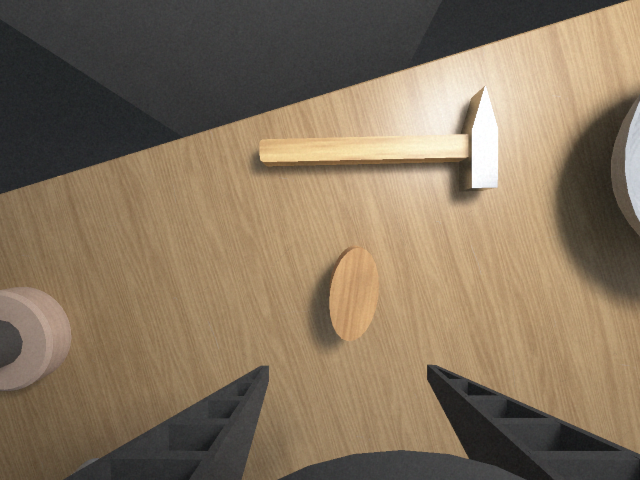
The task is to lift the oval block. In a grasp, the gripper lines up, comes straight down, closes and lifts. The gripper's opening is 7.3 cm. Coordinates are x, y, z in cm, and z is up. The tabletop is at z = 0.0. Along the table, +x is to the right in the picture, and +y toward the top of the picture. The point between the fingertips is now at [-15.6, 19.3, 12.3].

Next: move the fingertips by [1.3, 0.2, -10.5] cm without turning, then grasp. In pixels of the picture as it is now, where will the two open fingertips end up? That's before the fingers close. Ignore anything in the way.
[309, 304] and [395, 304]

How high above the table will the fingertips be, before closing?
1.8 cm

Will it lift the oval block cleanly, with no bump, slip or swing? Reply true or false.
true

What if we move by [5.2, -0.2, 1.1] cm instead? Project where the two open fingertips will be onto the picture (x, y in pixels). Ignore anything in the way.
[386, 391] and [562, 391]

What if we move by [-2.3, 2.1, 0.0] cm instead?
[219, 328] and [378, 327]
